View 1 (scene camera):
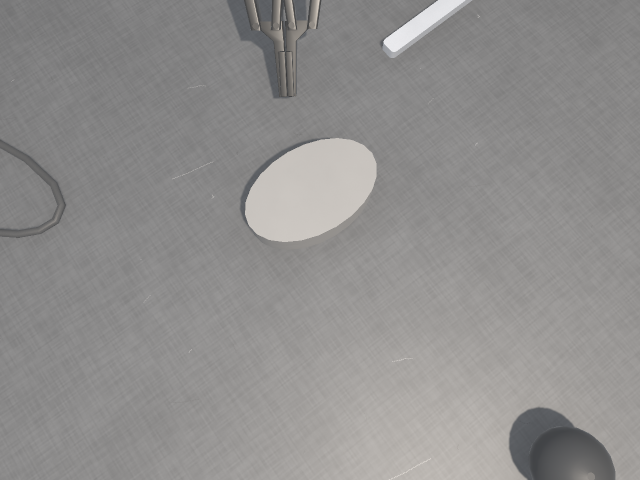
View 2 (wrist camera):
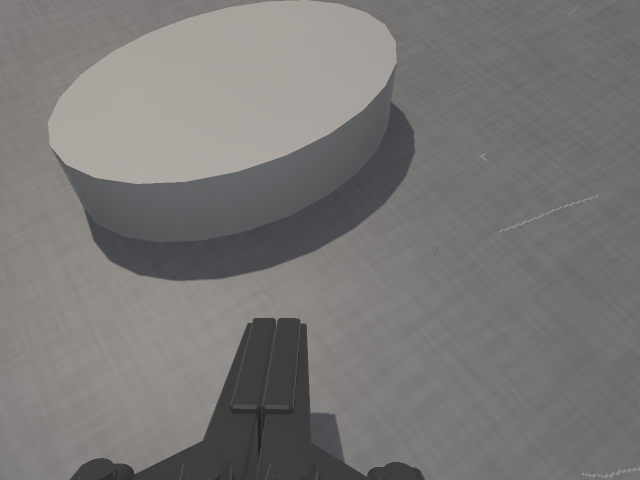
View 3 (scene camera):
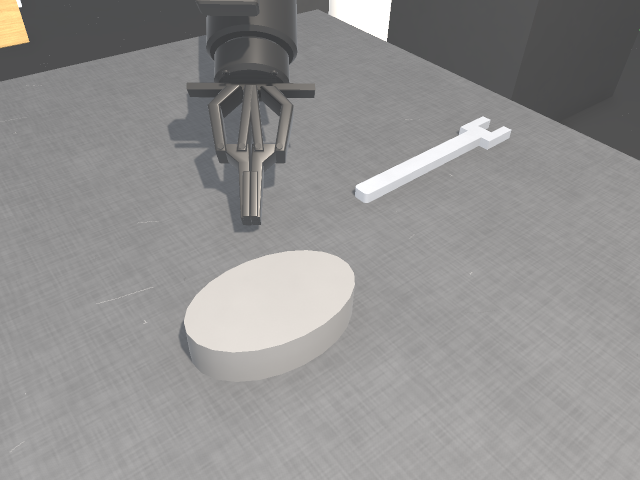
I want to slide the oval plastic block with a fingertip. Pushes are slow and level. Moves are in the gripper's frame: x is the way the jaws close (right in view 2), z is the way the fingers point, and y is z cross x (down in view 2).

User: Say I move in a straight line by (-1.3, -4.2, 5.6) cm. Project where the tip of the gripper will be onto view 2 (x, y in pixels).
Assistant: (244, 142)

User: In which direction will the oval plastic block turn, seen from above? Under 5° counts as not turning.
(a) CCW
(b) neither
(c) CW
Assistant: b
